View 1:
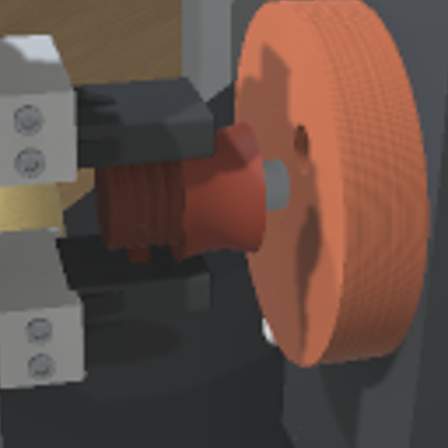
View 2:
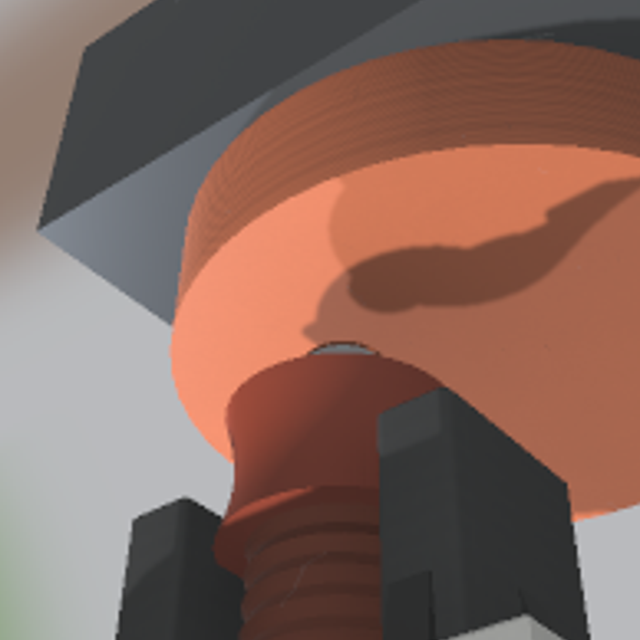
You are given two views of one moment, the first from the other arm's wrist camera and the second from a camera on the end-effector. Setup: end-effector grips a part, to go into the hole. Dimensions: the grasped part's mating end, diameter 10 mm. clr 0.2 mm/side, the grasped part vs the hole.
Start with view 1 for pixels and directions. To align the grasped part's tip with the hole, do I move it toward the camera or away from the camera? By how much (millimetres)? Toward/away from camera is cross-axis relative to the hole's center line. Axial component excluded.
away, 3.5 mm
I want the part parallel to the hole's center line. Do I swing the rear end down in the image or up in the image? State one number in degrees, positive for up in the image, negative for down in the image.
0
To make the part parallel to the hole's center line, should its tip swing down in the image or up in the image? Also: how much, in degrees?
0°
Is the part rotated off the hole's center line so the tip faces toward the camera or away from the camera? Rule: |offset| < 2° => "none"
none
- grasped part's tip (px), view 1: (282, 184)
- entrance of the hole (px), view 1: (302, 149)
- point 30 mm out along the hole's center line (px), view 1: (160, 161)
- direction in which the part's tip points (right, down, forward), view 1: [0.97, -0.08, 0.21]
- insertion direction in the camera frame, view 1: [0.97, -0.08, 0.21]
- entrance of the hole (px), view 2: (343, 366)
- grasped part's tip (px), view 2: (343, 369)
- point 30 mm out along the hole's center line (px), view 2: (342, 596)
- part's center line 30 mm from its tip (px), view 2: (342, 619)
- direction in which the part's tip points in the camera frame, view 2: [0.01, -0.69, 0.72]
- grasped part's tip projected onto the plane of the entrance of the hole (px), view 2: (343, 329)
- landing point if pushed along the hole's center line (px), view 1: (310, 181)
